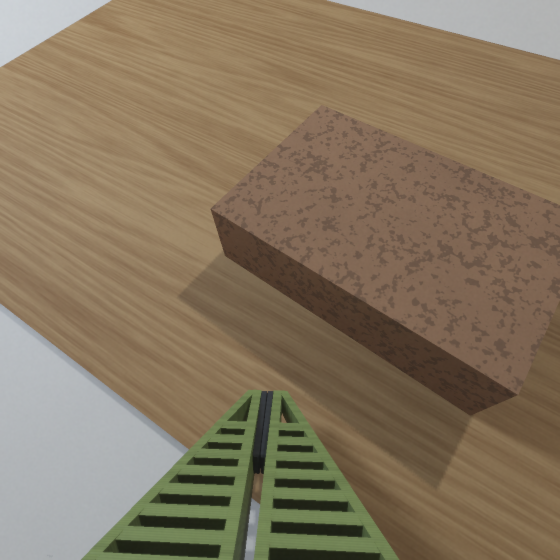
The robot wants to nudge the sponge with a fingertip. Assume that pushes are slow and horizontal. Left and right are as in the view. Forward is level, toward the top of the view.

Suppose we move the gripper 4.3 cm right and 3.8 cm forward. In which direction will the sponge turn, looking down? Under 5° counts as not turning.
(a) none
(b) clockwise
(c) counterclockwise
c

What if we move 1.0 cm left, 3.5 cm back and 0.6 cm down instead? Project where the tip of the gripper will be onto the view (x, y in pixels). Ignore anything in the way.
(234, 529)

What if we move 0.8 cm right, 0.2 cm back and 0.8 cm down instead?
(294, 410)
